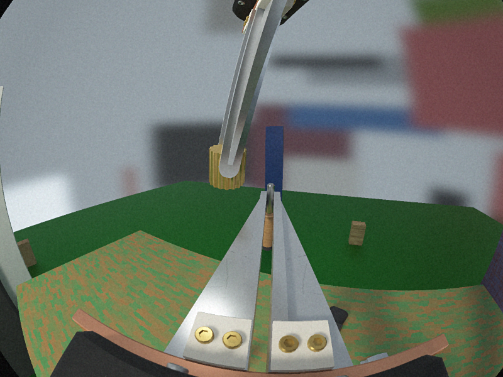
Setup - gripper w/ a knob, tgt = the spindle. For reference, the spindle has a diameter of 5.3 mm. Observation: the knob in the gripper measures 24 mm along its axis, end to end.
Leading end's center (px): (226, 181)
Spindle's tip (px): (271, 183)
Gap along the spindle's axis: 3.0 mm
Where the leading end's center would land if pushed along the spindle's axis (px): (226, 185)

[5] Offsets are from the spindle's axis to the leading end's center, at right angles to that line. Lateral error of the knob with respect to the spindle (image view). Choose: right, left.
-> Left

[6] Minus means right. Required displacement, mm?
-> -31.4 mm

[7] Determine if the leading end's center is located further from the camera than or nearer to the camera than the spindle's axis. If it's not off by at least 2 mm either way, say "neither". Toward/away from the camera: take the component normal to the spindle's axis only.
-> Nearer

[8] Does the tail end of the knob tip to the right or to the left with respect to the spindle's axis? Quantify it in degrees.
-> 4° right

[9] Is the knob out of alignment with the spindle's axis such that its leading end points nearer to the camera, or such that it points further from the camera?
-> Further

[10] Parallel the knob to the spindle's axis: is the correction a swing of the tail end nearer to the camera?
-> No
